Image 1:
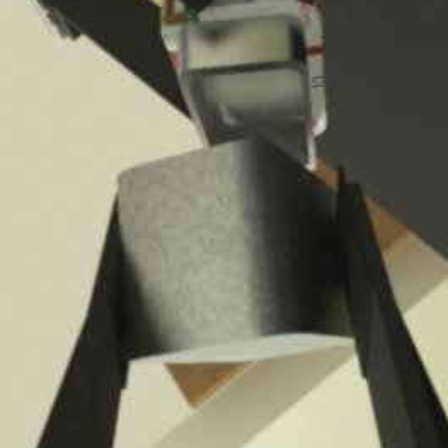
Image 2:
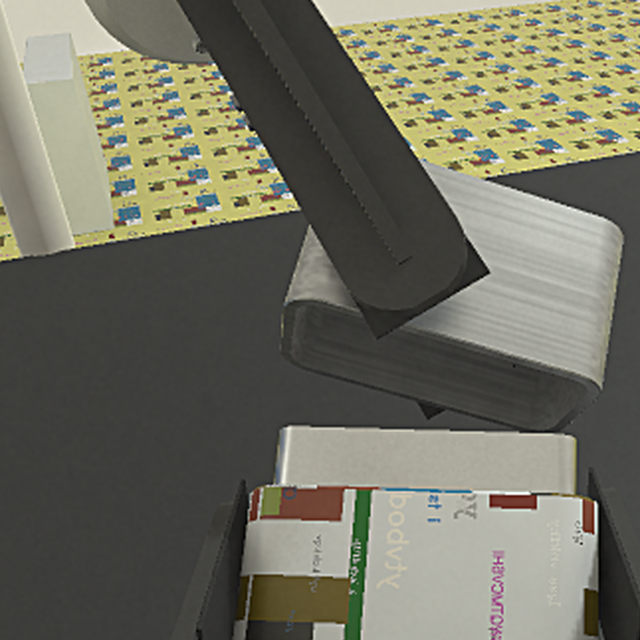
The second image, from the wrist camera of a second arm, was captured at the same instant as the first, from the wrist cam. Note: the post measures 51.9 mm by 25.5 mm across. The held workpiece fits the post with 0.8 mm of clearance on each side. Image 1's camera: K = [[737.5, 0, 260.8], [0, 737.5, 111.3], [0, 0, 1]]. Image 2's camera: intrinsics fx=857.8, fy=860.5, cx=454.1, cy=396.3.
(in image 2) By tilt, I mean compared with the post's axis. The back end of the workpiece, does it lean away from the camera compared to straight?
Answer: Yes
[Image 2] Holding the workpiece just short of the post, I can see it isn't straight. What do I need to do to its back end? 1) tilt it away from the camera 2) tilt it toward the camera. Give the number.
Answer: 2
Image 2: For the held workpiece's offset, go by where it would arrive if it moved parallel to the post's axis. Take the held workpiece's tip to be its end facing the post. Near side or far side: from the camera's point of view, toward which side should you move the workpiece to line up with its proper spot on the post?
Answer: Far side
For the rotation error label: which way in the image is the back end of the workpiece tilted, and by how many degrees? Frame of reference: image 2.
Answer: Right, 9°
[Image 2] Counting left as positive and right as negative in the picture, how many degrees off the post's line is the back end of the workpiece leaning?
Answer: -9°
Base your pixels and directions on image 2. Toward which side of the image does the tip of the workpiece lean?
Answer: Left
